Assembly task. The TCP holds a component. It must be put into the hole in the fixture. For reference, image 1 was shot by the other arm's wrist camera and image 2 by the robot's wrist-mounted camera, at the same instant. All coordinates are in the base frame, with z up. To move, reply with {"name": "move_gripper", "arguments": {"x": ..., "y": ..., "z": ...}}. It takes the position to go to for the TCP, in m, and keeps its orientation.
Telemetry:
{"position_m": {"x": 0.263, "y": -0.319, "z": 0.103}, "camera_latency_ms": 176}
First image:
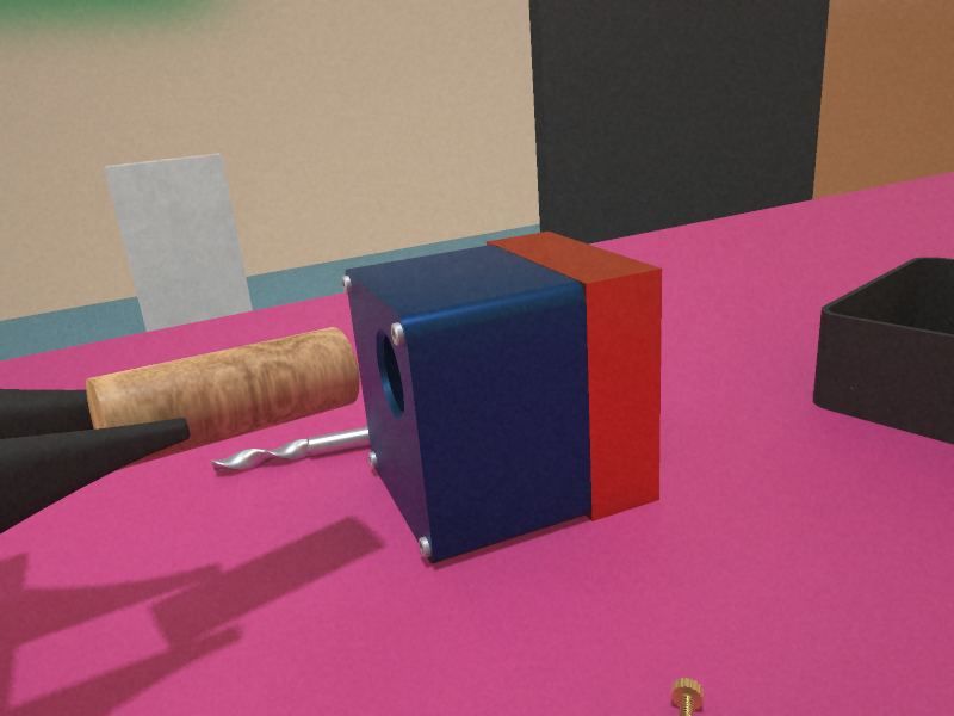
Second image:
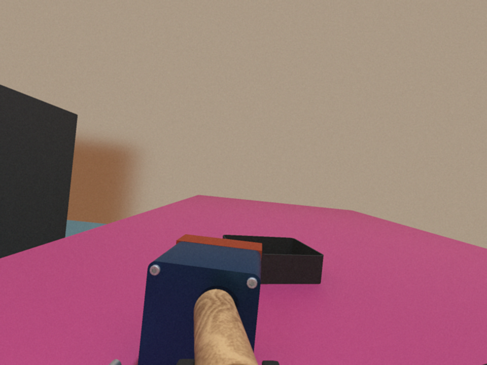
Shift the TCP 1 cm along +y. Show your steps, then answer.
Now at {"x": 0.263, "y": -0.319, "z": 0.103}
Move by {"x": 0.000, "y": 0.010, "z": 0.000}
x: 0.263 + 0.000 = 0.263
y: -0.319 + 0.010 = -0.309
z: 0.103 + 0.000 = 0.103
So: {"name": "move_gripper", "arguments": {"x": 0.263, "y": -0.309, "z": 0.103}}
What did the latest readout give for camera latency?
176 ms
